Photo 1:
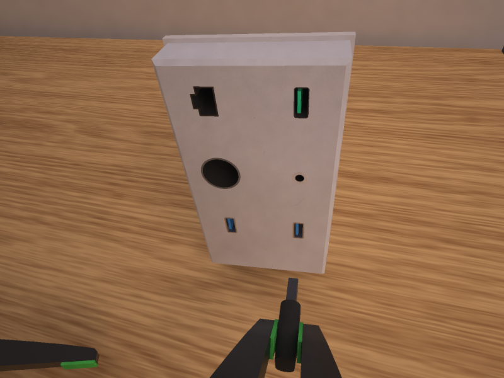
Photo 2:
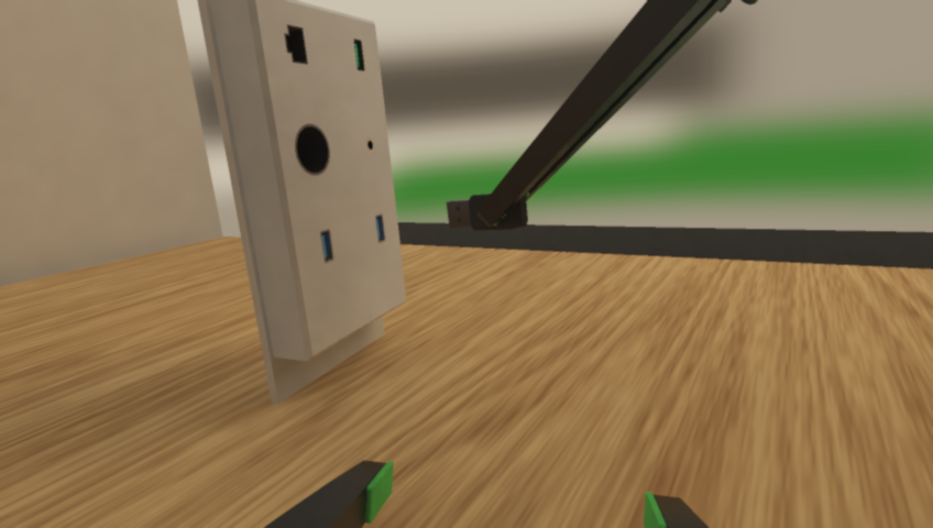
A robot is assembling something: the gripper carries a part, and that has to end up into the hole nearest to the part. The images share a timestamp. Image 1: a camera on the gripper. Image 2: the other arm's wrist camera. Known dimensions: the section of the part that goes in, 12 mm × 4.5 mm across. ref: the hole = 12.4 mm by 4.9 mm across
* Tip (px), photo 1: (293, 284)
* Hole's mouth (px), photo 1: (298, 230)
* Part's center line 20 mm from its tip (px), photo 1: (288, 325)
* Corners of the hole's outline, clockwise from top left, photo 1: (294, 223), (303, 223), (302, 237), (294, 237)
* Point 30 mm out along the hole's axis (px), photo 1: (294, 276)
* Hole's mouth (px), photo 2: (380, 228)
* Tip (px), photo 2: (449, 214)
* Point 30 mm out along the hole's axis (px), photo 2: (434, 228)
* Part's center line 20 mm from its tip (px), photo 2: (489, 212)
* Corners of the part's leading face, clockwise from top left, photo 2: (445, 201), (450, 200), (453, 226), (449, 228)
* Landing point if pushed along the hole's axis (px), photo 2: (379, 215)
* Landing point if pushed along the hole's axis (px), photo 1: (299, 223)
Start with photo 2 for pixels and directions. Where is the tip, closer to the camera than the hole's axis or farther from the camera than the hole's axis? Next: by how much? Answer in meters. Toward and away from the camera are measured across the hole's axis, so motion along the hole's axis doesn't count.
0.001 m closer
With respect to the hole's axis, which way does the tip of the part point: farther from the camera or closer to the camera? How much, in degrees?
1° farther
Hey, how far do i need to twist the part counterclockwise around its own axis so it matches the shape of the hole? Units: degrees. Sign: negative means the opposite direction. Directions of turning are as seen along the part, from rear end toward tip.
0
